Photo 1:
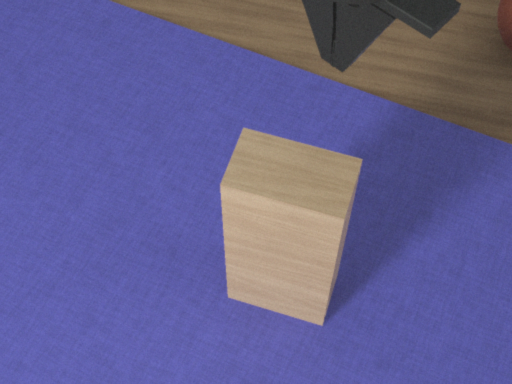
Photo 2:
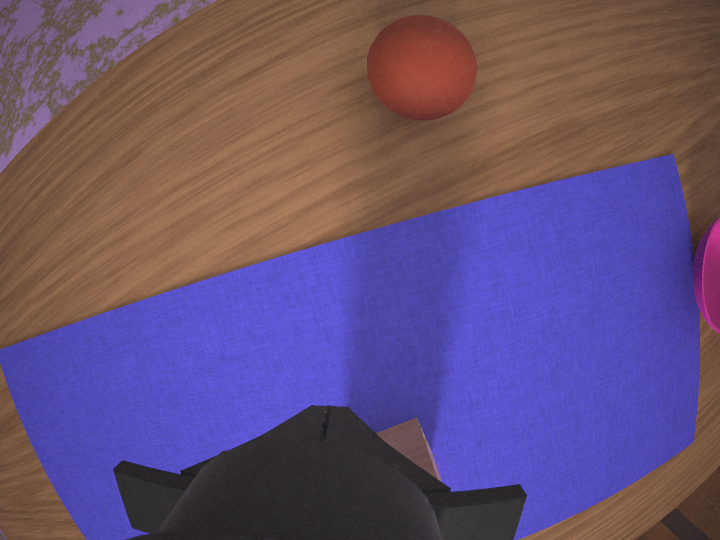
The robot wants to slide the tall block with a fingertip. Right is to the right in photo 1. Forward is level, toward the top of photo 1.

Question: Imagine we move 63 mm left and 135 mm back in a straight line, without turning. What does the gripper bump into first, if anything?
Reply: The tall block
